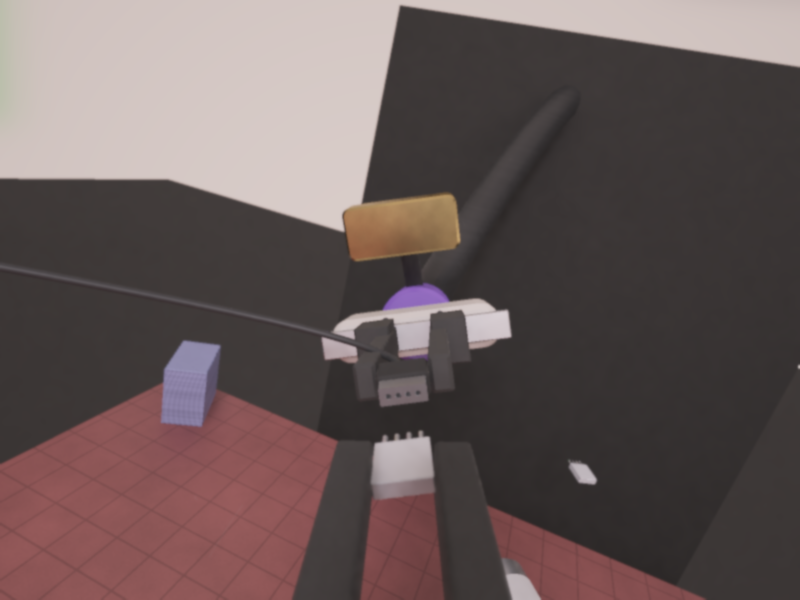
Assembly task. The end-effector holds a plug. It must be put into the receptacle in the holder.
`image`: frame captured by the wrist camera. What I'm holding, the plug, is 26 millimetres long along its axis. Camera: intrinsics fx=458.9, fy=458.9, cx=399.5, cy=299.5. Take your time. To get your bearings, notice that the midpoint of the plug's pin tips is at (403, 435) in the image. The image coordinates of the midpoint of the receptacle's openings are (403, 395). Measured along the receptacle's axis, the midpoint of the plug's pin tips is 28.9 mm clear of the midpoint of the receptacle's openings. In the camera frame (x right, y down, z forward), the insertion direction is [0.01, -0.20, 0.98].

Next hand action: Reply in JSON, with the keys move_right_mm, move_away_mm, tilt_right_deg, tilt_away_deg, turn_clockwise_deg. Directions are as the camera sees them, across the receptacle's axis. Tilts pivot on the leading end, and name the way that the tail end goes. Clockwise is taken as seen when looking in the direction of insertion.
{"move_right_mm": -0.1, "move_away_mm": 0.0, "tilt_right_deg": 0, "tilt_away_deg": 0, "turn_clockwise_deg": 0}
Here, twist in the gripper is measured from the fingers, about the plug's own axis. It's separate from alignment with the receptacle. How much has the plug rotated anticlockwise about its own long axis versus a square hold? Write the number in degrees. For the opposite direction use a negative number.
8
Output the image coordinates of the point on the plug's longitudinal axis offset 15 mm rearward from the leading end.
(403, 463)
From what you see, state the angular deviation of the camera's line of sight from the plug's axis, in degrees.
28
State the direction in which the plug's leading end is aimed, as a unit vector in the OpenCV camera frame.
[0.00, -0.20, 0.98]
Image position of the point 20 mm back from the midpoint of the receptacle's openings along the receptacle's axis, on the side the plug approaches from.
(402, 421)
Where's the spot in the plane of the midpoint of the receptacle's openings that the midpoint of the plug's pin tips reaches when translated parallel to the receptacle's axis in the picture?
(403, 394)
